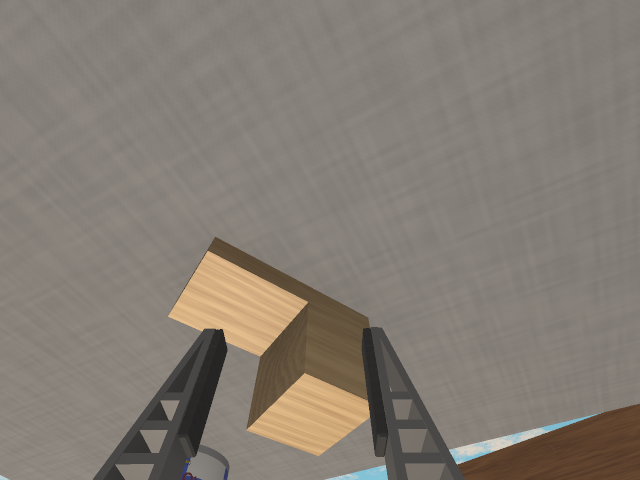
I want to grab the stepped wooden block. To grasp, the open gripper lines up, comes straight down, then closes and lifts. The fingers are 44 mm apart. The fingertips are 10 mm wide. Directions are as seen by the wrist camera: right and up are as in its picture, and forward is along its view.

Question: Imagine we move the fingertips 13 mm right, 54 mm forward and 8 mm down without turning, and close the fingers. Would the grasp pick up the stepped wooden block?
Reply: No.

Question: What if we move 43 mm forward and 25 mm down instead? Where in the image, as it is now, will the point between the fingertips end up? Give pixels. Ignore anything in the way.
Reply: [301, 366]

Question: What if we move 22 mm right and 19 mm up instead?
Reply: [363, 280]

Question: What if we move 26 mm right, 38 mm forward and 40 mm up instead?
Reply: [359, 221]

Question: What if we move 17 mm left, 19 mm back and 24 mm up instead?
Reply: [224, 271]

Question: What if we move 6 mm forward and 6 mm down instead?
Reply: [295, 351]

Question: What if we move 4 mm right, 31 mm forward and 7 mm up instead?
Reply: [310, 300]

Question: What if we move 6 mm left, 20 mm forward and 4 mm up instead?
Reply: [283, 313]

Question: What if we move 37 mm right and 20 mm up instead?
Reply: [408, 277]
